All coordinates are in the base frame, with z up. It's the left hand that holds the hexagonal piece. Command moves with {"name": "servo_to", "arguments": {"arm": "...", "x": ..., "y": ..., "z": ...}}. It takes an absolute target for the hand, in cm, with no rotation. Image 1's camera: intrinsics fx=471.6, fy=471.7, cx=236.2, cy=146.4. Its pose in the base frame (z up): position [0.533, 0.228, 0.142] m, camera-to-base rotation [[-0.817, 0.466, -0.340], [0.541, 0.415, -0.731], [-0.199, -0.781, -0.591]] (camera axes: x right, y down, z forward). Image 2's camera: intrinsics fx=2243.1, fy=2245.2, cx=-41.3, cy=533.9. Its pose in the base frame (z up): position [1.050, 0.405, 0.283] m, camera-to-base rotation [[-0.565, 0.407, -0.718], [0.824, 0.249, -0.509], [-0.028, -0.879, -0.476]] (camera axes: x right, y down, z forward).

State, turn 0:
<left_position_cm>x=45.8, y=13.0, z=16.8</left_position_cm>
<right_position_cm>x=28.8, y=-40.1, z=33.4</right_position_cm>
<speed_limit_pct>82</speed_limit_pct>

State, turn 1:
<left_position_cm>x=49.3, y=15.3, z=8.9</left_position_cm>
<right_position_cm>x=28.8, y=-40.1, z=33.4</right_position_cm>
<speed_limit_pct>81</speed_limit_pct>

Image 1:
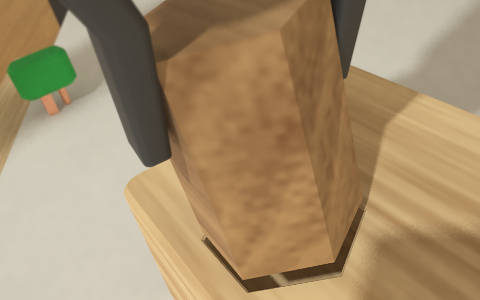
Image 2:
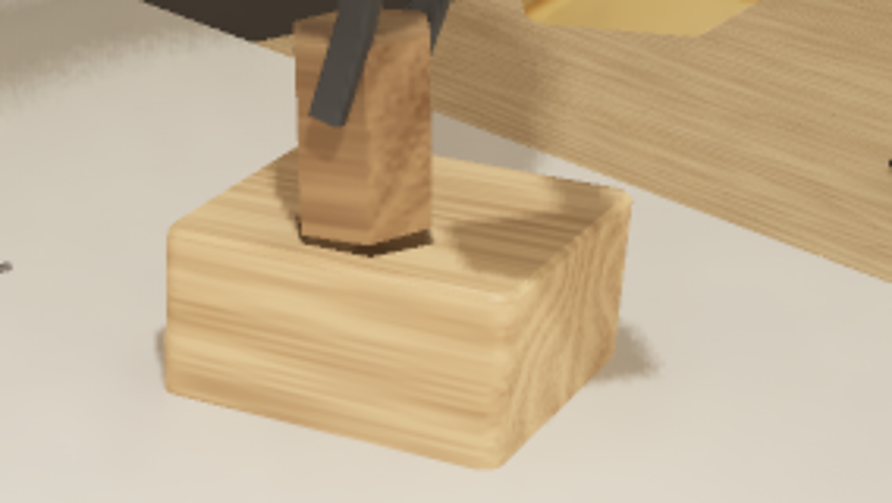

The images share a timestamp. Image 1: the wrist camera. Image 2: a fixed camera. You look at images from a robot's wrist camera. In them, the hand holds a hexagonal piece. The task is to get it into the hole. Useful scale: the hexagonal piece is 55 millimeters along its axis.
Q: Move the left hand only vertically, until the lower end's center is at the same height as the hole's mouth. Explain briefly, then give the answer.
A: Now at x=49.3, y=15.3, z=8.9
Move by x=0.0, y=0.0, z=-0.3
x: 49.3 + 0.0 = 49.3
y: 15.3 + 0.0 = 15.3
z: 8.9 - 0.3 = 8.6
So: {"name": "servo_to", "arguments": {"arm": "left", "x": 49.3, "y": 15.3, "z": 8.6}}
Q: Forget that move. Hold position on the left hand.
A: {"name": "servo_to", "arguments": {"arm": "left", "x": 49.3, "y": 15.3, "z": 8.9}}
